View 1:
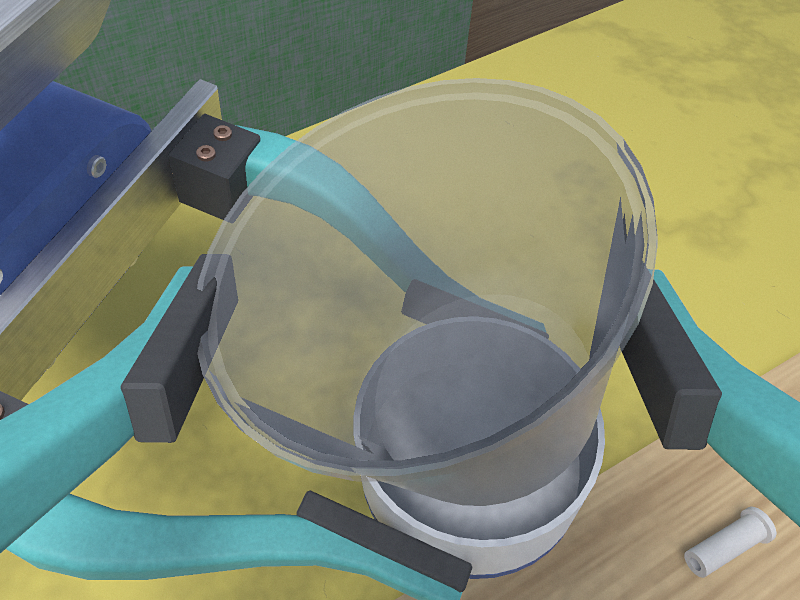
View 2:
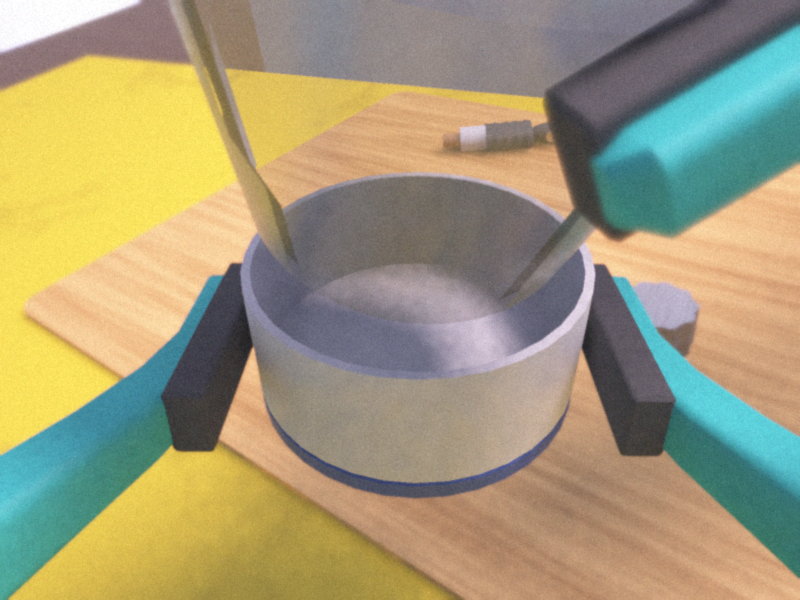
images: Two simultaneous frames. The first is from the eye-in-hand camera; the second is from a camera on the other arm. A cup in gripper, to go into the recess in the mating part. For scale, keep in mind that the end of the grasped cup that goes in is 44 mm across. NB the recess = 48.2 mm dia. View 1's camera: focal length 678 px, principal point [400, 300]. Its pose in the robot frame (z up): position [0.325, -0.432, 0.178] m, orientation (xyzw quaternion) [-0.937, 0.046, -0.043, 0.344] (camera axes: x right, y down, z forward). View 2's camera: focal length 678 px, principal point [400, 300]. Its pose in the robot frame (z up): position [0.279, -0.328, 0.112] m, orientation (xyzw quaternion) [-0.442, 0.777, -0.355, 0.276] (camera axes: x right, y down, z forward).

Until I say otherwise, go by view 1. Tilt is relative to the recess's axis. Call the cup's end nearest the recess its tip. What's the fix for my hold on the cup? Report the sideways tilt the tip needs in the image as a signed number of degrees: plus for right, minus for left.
-16.7°
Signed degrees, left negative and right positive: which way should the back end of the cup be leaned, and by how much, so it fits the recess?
+16.7°
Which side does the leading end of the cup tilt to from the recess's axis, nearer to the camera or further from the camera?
Further
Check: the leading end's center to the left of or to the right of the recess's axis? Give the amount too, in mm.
Left, 0.5 mm
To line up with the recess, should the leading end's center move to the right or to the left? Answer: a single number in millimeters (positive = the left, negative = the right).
-0.5
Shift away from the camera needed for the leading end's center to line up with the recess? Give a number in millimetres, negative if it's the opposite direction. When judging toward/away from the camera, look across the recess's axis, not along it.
-0.5
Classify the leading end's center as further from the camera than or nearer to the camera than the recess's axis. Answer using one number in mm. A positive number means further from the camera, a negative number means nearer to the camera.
+0.5
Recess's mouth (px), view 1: [477, 419]
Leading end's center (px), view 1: [480, 390]
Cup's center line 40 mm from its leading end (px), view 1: [418, 271]
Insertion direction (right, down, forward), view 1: [0.02, 0.58, 0.81]
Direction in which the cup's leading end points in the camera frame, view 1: [0.32, 0.53, 0.79]
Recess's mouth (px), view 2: [416, 255]
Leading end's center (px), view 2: [413, 187]
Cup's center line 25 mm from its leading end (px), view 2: [446, 18]
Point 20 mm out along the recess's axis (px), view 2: [417, 126]
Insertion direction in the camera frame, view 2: [0.01, 0.78, 0.62]
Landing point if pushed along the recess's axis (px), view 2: [413, 257]
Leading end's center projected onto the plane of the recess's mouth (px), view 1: [476, 416]
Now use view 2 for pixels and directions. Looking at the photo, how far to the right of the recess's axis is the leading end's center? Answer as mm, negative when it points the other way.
-0.4
